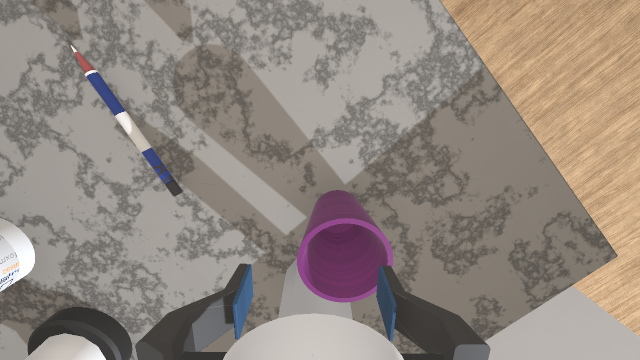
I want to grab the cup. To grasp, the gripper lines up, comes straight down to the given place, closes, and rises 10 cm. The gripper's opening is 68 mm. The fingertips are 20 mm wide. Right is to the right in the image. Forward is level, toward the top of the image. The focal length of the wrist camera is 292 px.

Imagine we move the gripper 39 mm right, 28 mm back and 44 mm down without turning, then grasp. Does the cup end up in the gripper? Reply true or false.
false

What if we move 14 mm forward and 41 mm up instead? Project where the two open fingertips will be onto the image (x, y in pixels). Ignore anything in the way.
(227, 314) and (399, 316)

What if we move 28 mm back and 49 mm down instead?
(269, 270) and (362, 272)

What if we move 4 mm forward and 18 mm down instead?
(258, 255) and (371, 257)

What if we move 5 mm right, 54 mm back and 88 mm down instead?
(284, 269) and (360, 270)
